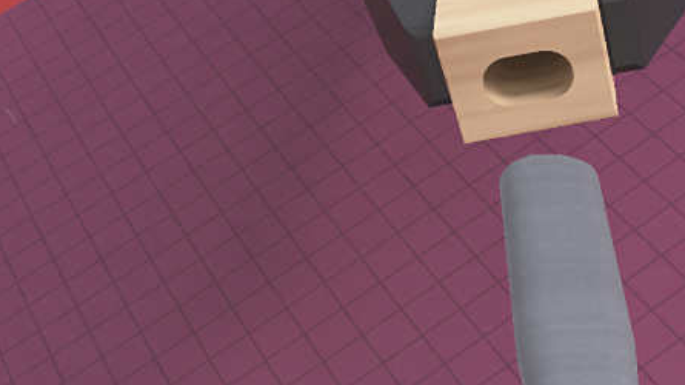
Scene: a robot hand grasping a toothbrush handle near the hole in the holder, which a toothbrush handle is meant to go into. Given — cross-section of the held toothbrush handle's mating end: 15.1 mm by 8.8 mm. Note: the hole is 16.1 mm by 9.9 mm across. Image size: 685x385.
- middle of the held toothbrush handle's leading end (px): (546, 169)
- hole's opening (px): (528, 78)
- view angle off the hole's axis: 30 degrees
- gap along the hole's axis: 31.7 mm
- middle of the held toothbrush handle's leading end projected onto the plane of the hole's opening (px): (542, 66)
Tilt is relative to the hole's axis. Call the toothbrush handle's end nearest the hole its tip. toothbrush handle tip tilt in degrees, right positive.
-4
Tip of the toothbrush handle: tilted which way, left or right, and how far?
4° to the left
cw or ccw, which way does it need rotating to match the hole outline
ccw
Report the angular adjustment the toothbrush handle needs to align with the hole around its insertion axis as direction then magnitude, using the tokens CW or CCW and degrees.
CCW 16
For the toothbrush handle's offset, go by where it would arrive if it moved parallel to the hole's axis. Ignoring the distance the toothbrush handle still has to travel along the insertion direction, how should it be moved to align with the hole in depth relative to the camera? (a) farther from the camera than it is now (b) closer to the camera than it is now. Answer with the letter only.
a
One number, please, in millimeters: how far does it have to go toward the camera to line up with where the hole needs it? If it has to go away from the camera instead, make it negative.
-2.3 mm
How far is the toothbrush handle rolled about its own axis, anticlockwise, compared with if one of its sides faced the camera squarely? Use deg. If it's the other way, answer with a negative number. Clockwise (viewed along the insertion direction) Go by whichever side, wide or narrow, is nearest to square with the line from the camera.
-12
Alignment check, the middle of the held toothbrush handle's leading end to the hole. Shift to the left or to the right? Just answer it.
left
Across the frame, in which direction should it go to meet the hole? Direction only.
left
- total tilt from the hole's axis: 4 degrees
